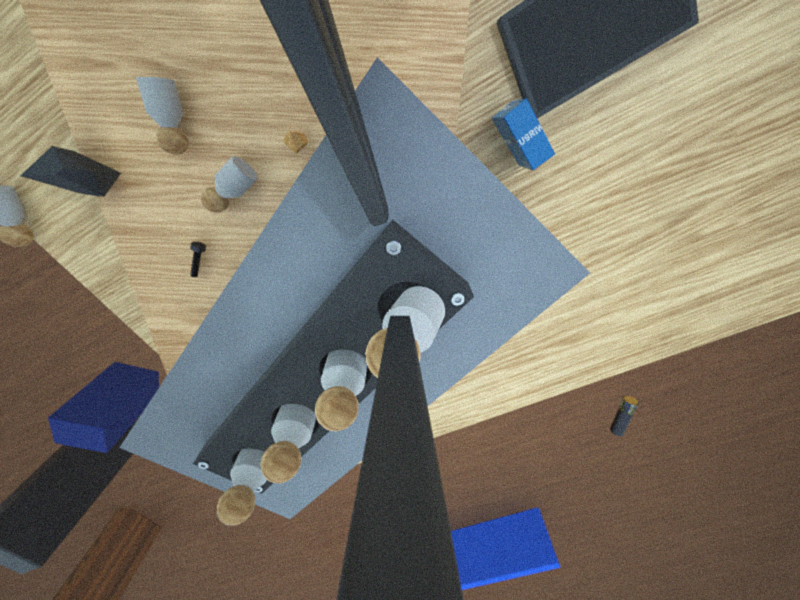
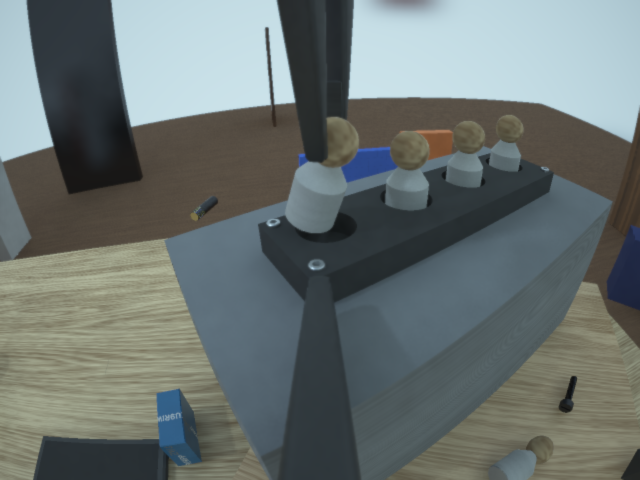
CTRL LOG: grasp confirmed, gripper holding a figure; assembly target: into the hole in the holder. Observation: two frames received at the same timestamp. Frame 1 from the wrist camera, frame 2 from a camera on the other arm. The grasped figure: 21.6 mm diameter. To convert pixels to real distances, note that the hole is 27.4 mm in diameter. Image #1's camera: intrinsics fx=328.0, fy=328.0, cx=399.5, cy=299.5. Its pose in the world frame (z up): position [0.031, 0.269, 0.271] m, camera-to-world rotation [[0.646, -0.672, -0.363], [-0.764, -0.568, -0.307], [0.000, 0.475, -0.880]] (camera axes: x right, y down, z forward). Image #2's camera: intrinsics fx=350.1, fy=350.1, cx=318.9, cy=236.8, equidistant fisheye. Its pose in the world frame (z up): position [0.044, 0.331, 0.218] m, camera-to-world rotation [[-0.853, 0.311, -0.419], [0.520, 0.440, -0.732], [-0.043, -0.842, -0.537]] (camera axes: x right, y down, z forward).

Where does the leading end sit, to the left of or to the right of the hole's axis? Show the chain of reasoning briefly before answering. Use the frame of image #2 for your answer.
Leading end at (309, 217), hole at (326, 225)
Gap along the axis ≈ 5.0 mm
Pushed straight in, it lands at (310, 227)
Its miss has a component of 16.1 px to the left
Scale that way ≈ 2.27 px/mm
Offset = 16.1 / 2.27 = 7.1 mm
=> Left
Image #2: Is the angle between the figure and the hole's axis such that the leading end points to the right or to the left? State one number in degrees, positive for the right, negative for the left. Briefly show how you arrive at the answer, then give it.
Leading end at (309, 217)
30 mm back along its center line: (328, 157)
If it were straight, that would be at (305, 151)
The difference has a component of 23.0 px to the right
At about 2.57 px/mm, that's 23.0 / 2.57 = 8.9 mm
Its rear end leans asin(8.9 / 30) = 17° that way, so its leading end points to the left
=> -17
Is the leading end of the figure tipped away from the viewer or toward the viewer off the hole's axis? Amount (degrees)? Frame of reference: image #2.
Away, 8 degrees
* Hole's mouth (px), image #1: (406, 308)
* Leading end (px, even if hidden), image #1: (421, 308)
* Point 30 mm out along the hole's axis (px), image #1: (408, 347)
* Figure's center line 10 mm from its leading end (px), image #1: (415, 318)
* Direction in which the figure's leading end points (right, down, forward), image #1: [0.33, -0.43, 0.84]
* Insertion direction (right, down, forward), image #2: [0.04, 0.84, 0.54]
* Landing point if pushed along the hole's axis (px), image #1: (420, 302)
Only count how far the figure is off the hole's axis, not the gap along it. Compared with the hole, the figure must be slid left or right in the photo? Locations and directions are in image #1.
Left
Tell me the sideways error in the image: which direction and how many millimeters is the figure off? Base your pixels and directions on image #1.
Right, 6.7 mm
